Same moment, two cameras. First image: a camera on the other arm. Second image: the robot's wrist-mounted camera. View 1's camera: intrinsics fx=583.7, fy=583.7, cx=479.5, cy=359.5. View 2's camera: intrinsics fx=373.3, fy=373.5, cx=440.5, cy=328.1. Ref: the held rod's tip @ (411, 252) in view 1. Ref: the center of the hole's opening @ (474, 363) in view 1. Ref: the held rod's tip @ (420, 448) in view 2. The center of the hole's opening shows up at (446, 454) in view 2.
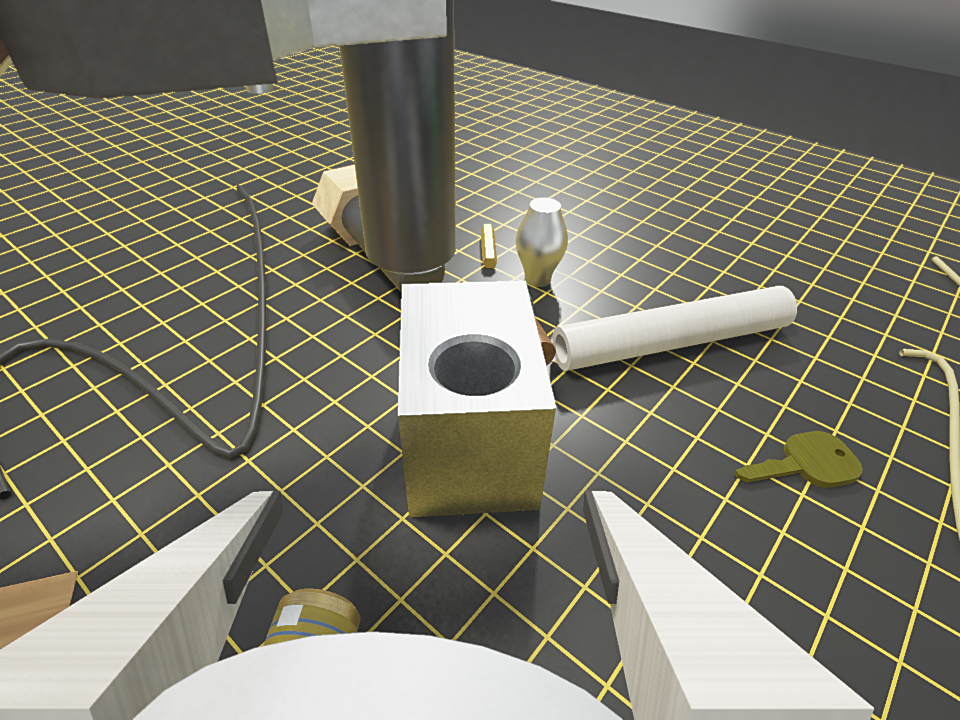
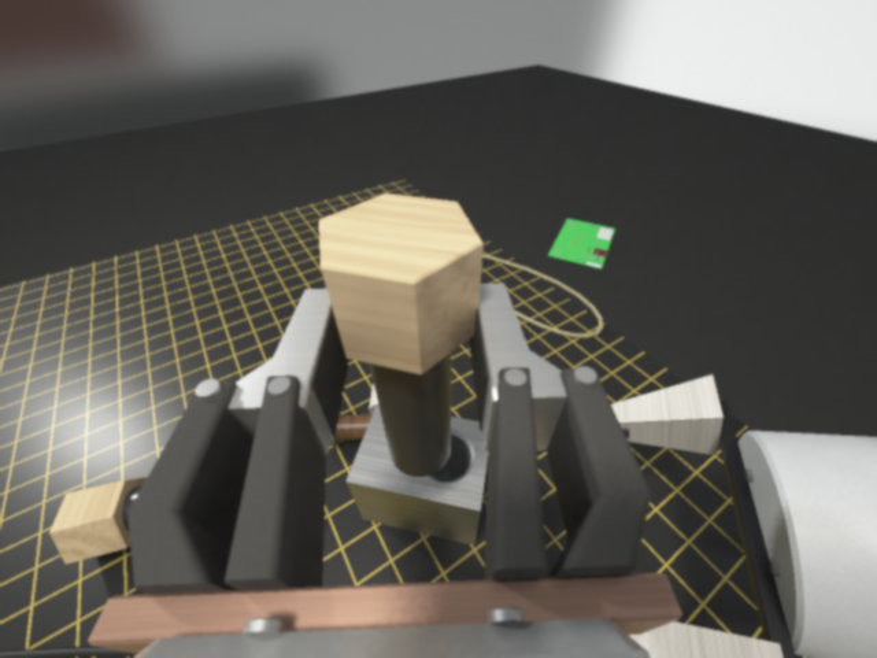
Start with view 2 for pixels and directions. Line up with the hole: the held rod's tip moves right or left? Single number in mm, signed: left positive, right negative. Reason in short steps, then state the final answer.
Lower end at (420, 448), hole at (446, 454)
Gap along the axis ≈ 40.0 mm
Pushed straight in, it lands at (424, 485)
Its miss has a component of 23.5 px left
Scale that way ≈ 1.85 px/mm
Offset = 23.5 / 1.85 = 12.7 mm
=> -12.7
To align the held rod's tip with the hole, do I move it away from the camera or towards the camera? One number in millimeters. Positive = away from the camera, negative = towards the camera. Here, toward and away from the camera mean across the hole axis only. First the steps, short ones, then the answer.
View 2: lower end at (420, 448), hole at (446, 454)
View 1: lower end at (411, 252), hole at (474, 363)
Let g be the gap along the axis, d the offset away from view 2's camera, and s the offset to the right in view 2
s ≈ -12.7 mm
In view 2 it looks 2.5 mm out along the axis: 0.45 g + 0.89 d + 0.06 s = 2.5
In view 1 it looks 33.6 mm out along the axis: 0.74 g + 0.24 d - 0.63 s = 33.6
Solving: g = 40.0 mm, d = -16.5 mm
=> +16.5
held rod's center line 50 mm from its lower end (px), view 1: (399, 77)
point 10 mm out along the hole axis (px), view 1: (475, 341)
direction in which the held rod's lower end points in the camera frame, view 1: [-0.02, 0.74, 0.67]
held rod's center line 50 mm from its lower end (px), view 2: (413, 380)
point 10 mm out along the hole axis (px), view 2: (446, 445)
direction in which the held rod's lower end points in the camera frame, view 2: [0.01, 0.71, 0.70]
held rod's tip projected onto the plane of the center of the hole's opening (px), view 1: (418, 350)
